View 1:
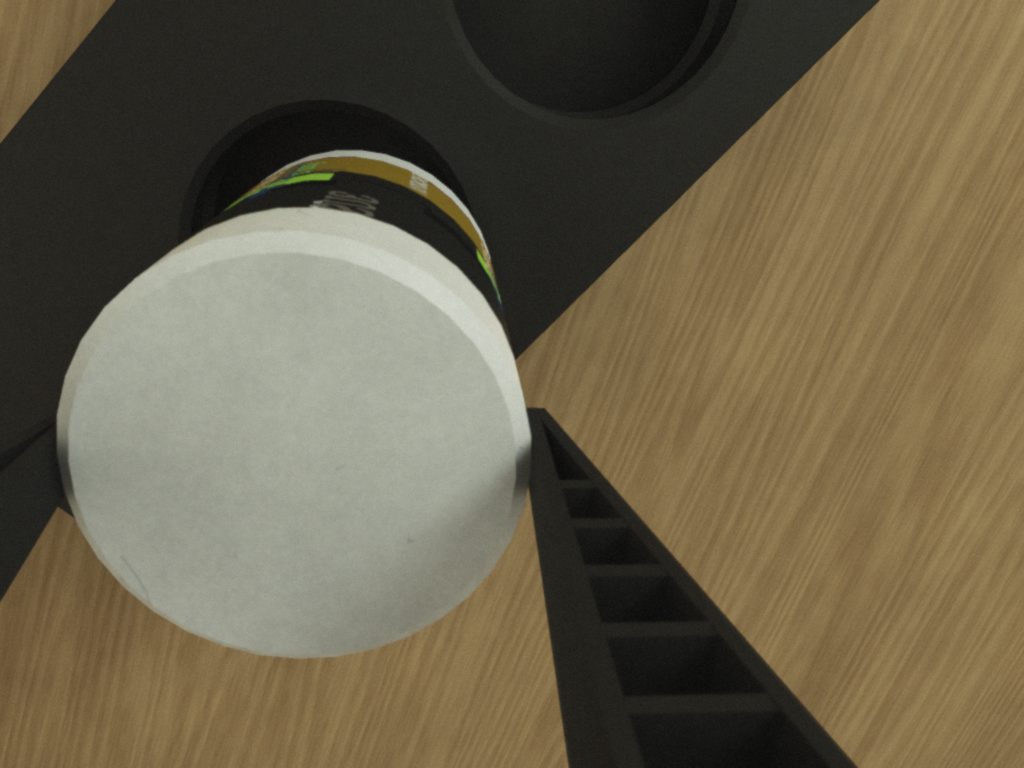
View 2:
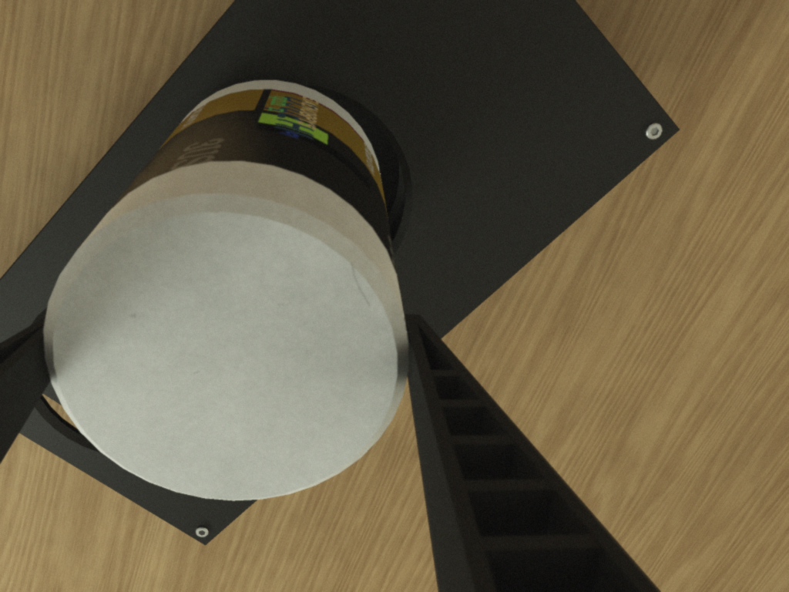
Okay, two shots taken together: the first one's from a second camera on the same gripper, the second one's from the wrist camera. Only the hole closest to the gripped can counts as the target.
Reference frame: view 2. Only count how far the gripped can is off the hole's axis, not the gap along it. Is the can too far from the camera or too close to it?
Too close to the camera, by 4.2 mm.
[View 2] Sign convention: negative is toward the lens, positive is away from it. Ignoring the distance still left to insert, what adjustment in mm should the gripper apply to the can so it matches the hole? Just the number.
4.2
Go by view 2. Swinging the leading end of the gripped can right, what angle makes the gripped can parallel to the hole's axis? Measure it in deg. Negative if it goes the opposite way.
0
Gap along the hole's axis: 6.5 mm
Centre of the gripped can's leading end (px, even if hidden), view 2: [274, 187]
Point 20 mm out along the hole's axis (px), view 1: [318, 276]
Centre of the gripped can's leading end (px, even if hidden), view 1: [358, 287]
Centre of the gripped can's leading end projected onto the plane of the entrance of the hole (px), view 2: [276, 180]
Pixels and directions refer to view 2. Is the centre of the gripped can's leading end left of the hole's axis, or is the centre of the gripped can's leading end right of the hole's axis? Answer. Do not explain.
Left
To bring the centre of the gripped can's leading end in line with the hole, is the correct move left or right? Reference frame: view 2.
Right
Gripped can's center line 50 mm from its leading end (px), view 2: [255, 267]
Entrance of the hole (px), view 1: [330, 254]
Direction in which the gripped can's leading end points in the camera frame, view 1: [-0.07, -0.34, 0.94]
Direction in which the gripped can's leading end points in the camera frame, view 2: [-0.07, -0.45, 0.89]
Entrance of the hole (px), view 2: [300, 200]
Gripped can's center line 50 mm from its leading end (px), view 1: [331, 365]
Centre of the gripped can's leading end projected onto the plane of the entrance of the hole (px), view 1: [360, 280]
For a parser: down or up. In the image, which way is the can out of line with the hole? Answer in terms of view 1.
down
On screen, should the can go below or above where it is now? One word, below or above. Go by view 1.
above
